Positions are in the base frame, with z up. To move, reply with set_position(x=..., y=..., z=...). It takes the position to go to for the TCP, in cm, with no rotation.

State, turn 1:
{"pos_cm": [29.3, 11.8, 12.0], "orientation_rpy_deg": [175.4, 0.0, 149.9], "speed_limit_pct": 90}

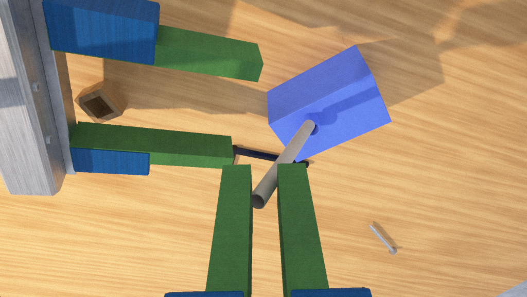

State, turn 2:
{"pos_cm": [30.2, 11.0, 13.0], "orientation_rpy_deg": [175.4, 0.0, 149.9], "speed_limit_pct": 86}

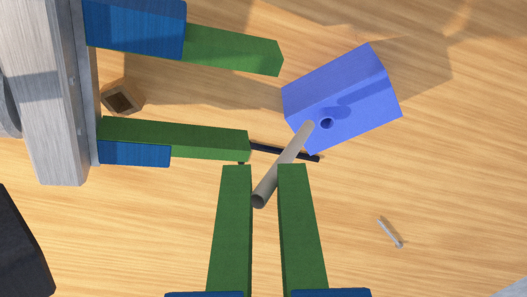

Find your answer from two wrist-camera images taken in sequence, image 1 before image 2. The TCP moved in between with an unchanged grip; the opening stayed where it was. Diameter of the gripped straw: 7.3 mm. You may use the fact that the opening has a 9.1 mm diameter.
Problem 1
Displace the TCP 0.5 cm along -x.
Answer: set_position(x=29.7, y=11.0, z=13.0)
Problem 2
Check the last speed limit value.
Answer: 86%
